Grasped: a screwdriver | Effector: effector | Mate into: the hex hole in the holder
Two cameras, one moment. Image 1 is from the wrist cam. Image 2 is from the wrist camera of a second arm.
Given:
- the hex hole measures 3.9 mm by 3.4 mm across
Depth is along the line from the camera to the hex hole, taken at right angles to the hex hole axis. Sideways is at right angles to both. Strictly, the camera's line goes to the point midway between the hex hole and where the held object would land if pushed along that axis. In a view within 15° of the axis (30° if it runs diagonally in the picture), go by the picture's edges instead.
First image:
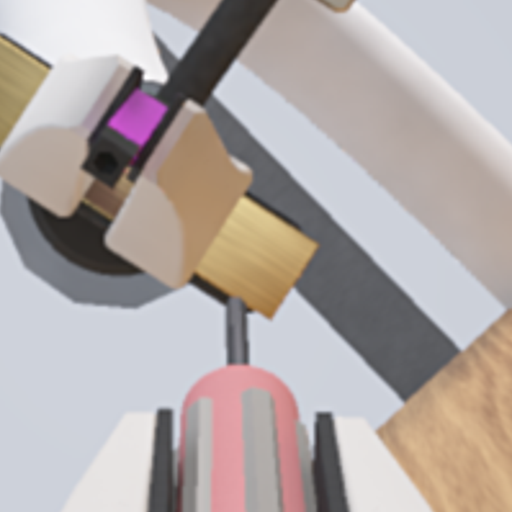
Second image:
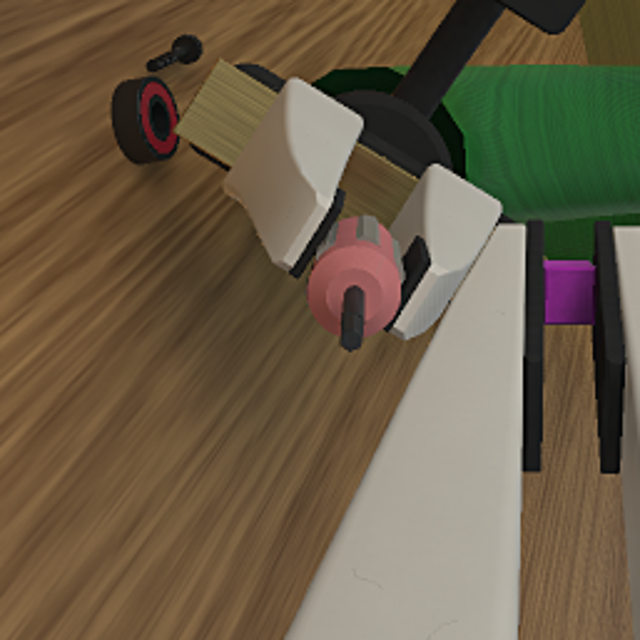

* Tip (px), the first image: (236, 305)
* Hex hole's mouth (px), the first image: (105, 163)
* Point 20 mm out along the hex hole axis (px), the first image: (67, 214)
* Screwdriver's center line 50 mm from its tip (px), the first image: (242, 489)
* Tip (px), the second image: (351, 340)
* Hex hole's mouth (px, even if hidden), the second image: (563, 283)
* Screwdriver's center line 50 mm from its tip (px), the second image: (355, 274)
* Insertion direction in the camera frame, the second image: [-0.01, -0.09, -1.00]
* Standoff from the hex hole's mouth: 0.4 mm
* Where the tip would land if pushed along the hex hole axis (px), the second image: (350, 340)
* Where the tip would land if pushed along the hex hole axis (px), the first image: (236, 304)

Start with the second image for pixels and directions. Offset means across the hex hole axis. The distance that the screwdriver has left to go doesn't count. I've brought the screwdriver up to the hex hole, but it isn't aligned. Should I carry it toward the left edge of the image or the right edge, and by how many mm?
The right edge, 27.4 mm

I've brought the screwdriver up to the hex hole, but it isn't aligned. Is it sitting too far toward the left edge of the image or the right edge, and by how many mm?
The left edge, 27.4 mm

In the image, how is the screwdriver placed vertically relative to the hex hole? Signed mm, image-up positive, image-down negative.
-7.3 mm

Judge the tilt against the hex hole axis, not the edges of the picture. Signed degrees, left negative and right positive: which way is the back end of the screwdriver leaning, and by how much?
-7°

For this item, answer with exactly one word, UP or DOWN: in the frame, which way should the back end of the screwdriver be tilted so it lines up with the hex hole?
DOWN

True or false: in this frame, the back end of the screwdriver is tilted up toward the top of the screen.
True

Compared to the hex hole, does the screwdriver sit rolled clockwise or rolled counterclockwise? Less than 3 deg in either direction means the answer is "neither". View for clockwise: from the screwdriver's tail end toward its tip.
Counterclockwise

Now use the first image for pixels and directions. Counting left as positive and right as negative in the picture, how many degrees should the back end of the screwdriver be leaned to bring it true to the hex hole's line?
8°
